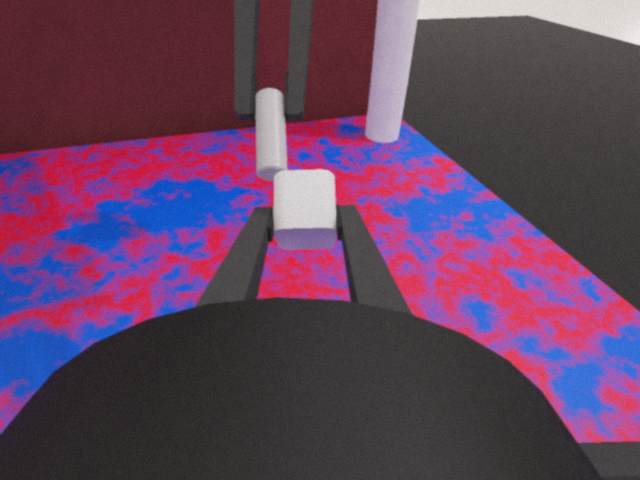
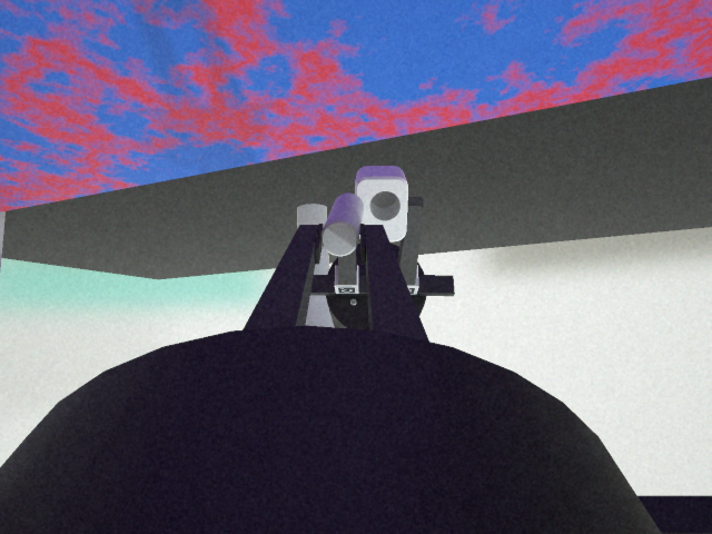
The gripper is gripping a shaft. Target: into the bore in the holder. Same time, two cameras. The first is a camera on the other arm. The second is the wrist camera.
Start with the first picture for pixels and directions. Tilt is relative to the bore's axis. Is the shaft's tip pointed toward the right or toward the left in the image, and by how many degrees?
Toward the right, 2°
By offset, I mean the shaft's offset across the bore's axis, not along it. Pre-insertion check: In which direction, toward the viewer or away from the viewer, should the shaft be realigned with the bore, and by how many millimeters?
Toward the viewer, 2.8 mm
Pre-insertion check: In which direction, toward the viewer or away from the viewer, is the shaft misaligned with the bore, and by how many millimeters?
Away from the viewer, 2.8 mm
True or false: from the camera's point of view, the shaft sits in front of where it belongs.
False
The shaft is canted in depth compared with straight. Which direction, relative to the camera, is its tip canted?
Toward the camera
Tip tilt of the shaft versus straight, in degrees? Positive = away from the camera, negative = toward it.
-2°
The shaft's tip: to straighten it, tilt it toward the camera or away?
Away, by 2°.
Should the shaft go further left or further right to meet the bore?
right
